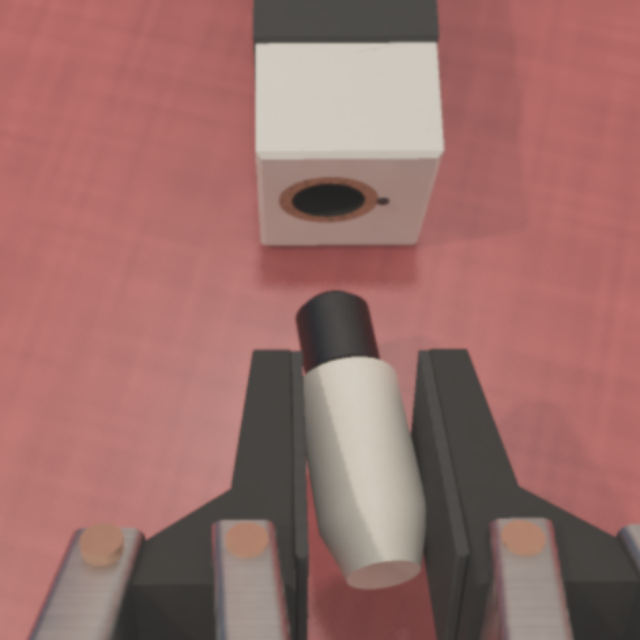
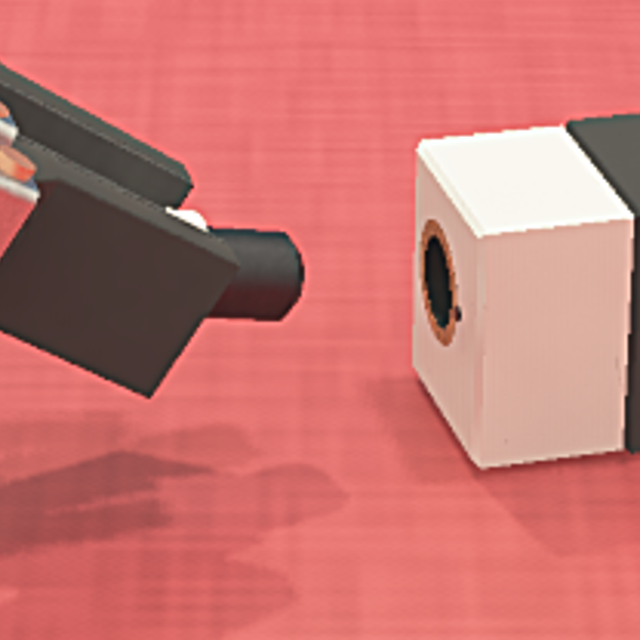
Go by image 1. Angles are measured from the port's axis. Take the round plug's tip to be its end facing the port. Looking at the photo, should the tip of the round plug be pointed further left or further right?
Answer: It should be pointed further right.
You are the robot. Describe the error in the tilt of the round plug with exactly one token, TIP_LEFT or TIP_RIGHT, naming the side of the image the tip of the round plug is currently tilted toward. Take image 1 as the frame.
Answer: TIP_LEFT
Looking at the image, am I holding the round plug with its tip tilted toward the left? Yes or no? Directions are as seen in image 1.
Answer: Yes
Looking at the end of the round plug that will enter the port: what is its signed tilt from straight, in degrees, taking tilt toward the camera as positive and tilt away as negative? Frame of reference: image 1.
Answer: -14°
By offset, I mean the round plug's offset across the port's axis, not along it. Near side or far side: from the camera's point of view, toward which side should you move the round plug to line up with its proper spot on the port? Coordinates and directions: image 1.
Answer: Far side
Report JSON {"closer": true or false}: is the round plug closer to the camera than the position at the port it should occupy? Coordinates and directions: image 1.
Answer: {"closer": true}
